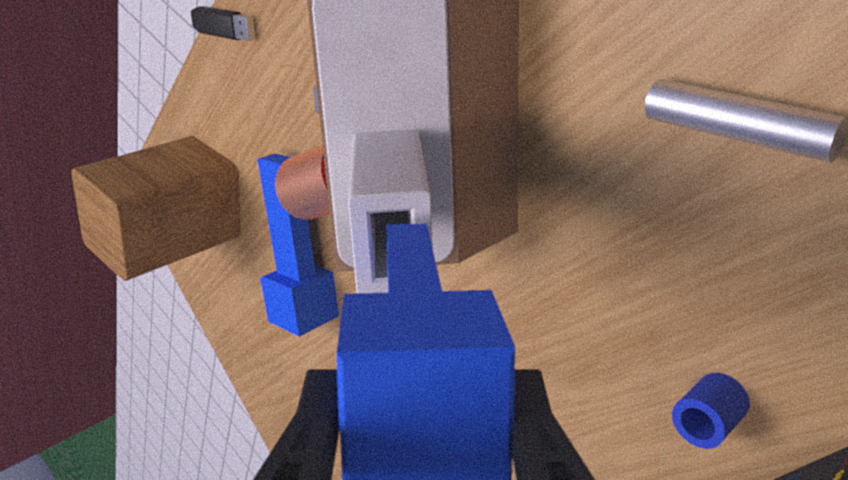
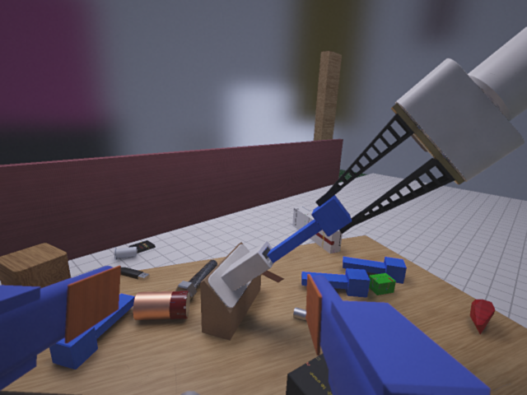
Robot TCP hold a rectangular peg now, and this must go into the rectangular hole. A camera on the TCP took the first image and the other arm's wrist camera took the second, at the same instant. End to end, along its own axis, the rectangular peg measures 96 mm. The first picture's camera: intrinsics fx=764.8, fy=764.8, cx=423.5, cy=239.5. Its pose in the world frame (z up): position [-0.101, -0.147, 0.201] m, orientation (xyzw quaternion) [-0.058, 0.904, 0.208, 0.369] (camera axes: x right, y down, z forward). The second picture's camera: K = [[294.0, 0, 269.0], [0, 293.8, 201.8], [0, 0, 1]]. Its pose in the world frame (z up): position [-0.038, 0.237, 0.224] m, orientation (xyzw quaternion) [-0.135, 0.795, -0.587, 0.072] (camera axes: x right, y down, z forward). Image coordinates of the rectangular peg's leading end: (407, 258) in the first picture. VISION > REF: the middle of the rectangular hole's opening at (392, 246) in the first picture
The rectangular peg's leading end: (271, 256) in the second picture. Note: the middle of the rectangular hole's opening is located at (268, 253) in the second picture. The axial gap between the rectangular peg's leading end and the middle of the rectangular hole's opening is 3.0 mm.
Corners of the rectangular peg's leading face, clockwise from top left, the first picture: (388, 225), (425, 224), (425, 290), (389, 291)
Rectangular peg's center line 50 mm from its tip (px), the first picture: (415, 325)
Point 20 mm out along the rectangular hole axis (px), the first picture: (394, 278)
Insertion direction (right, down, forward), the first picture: [-0.06, -0.42, 0.91]
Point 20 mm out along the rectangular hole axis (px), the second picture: (281, 245)
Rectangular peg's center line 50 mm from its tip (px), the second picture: (307, 231)
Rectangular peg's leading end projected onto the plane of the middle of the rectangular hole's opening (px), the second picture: (269, 257)
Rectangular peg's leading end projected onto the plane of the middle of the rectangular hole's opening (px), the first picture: (406, 254)
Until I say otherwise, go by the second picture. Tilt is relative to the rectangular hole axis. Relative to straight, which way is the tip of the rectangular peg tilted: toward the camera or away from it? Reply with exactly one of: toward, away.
toward
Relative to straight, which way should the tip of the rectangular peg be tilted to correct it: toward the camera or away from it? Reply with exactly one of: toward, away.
away
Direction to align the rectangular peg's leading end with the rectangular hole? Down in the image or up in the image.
Up
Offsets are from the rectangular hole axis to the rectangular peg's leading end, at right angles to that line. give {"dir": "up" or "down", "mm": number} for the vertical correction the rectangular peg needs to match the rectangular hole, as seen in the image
{"dir": "up", "mm": 4.4}
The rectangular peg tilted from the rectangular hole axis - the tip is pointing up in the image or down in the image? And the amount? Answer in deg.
Down, 2°
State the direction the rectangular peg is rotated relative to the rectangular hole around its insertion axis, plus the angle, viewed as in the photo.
clockwise, 3°
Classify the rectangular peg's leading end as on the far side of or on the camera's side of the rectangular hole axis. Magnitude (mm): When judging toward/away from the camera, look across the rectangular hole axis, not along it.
Camera's side, 1.9 mm
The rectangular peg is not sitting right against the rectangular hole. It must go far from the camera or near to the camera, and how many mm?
Far from the camera, by 1.9 mm.
